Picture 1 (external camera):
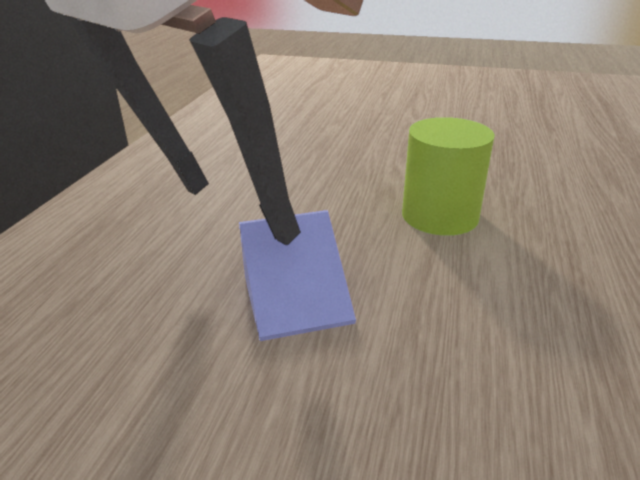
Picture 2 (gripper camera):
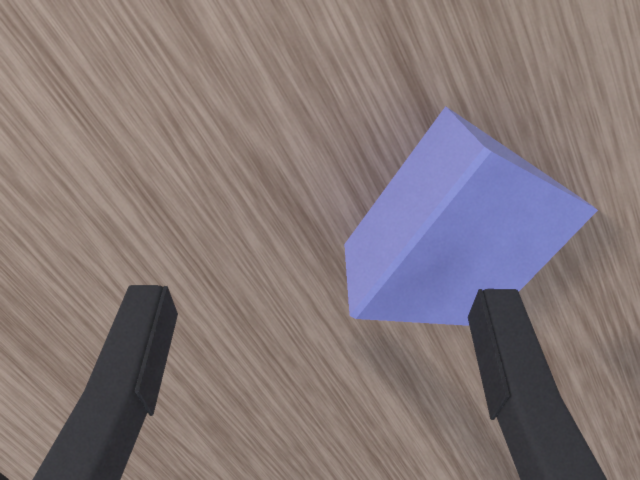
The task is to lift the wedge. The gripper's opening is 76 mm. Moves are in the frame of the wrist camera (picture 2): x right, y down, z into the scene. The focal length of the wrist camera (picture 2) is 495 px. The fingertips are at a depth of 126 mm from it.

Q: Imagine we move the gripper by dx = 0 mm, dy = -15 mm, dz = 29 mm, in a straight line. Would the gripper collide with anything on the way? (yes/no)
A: yes

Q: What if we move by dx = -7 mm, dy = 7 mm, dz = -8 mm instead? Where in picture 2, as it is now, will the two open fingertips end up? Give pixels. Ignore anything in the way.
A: (132, 335) and (452, 339)

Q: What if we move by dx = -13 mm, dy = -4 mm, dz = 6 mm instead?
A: (129, 283) and (415, 286)
